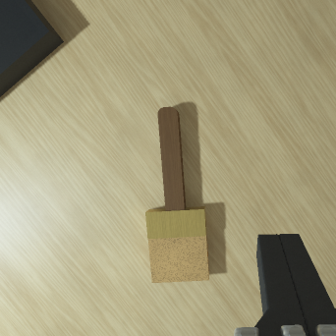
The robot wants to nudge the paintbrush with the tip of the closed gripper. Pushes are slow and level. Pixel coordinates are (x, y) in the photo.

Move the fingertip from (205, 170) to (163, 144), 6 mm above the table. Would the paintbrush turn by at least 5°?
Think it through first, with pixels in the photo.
In the photo, it goes mostly left.
The center of mass is at (176, 215).
The push's line passes above the center of mass.
Pushing left, above the center of mass, turns it counterclockwise.
Answer: Yes
